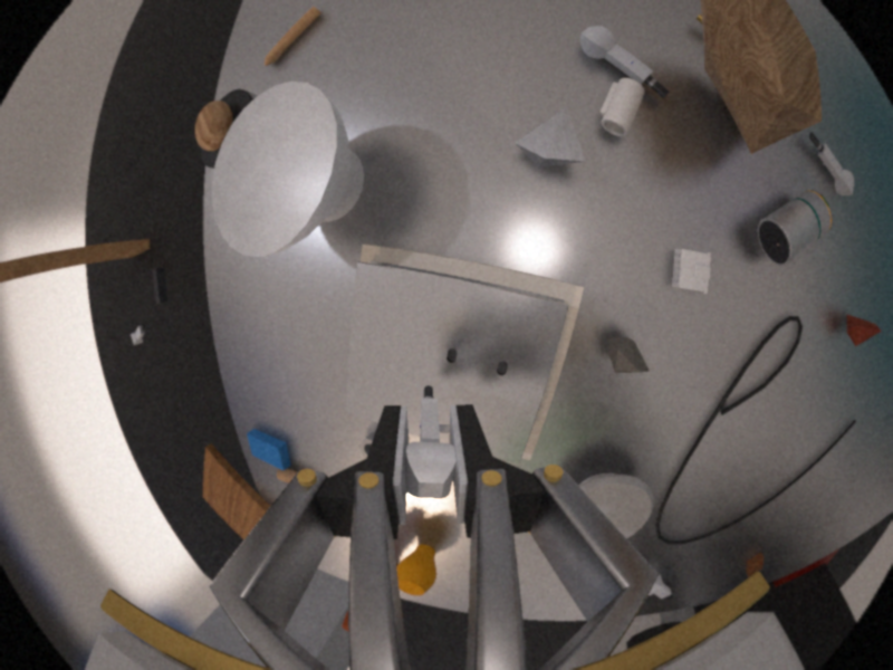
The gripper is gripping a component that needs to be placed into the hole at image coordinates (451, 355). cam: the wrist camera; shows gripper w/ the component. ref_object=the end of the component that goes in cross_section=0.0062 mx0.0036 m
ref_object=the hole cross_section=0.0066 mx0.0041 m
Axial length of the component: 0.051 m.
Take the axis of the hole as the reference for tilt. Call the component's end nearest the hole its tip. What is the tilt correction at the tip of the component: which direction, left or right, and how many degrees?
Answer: Right, 18°
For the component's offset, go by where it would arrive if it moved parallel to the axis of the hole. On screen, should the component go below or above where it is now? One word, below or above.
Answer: above
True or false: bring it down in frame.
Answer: False
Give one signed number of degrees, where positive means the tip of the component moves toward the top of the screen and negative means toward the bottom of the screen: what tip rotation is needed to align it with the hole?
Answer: -7
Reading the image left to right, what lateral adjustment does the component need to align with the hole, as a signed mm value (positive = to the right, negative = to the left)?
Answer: +6.6 mm
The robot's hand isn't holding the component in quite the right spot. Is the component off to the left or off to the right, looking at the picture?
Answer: It's off to the left.
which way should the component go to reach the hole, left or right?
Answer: right
